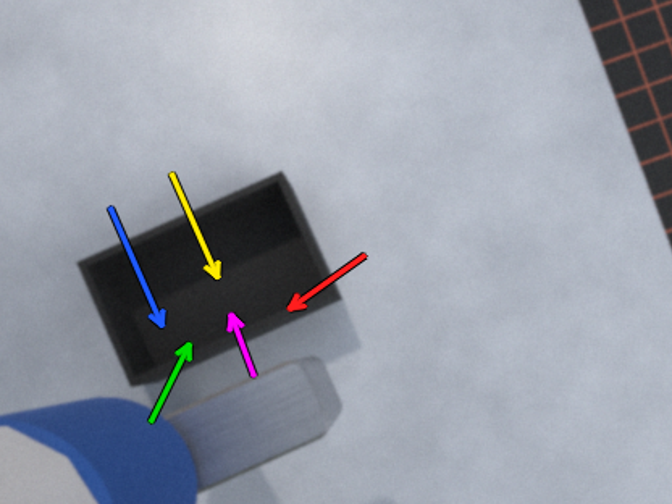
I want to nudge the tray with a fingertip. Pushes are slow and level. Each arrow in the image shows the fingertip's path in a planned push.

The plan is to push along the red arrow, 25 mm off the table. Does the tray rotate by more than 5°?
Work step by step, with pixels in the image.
The push goes from (364, 256) to (290, 308).
In the image, it goes mostly left.
The center of mass is at (218, 282). Projected to the push's height, it's at (213, 280).
The push's line passes below the center of mass.
Pushing left, below the center of mass, turns it clockwise.
Answer: Yes
